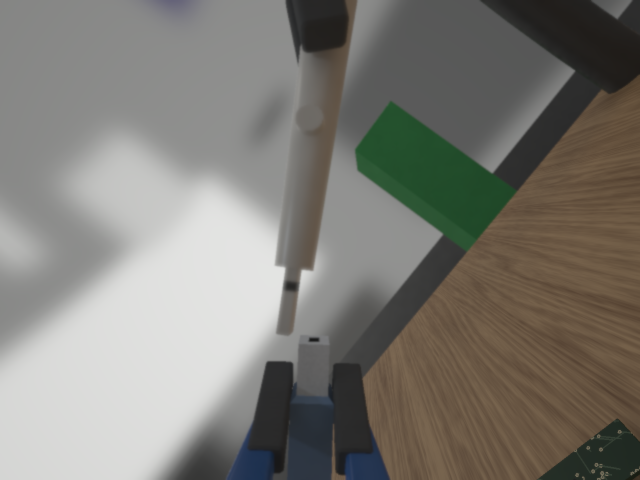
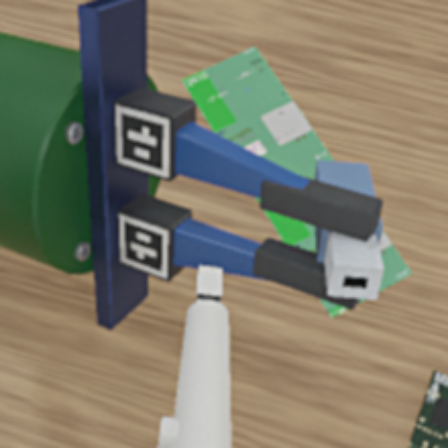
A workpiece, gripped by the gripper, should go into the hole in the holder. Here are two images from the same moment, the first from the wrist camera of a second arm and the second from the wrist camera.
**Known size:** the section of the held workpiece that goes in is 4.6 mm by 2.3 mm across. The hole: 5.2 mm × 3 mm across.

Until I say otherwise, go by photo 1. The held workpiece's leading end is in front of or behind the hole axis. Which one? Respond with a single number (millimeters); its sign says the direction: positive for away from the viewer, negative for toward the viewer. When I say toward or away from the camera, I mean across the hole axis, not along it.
-30.4
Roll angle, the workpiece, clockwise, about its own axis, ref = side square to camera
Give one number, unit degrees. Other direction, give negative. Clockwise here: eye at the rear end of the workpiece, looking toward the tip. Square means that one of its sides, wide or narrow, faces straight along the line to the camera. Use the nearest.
9.9
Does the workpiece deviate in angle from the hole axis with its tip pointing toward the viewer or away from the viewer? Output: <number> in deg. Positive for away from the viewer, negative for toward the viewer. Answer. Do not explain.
-2.8
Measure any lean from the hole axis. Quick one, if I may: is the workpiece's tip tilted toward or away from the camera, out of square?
Toward
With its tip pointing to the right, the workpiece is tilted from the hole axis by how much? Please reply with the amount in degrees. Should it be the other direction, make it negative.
-5.8
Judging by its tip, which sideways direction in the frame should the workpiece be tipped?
Right
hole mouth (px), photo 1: [314, 339]
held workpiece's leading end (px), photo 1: [284, 333]
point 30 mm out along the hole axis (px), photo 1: [317, 231]
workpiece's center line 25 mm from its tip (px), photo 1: [303, 202]
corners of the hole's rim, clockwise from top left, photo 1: [309, 337], [319, 337], [319, 342], [308, 341]
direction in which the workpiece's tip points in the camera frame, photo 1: [-0.13, 0.98, -0.11]
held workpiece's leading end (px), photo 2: [210, 271]
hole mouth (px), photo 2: [355, 282]
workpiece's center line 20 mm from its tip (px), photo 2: [206, 346]
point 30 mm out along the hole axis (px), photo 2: [371, 383]
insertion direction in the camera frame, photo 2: [0.09, -0.55, 0.83]
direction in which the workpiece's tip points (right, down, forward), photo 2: [0.04, -0.63, 0.77]
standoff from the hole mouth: 8.3 mm
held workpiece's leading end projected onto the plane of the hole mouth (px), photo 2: [213, 248]
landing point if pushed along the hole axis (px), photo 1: [282, 378]
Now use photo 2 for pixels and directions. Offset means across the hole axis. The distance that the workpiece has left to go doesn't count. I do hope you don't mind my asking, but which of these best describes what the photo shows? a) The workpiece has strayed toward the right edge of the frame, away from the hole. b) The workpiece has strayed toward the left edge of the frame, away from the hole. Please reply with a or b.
b
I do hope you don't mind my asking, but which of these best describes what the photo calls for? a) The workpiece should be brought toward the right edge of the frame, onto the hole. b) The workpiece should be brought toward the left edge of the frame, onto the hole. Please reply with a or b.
a
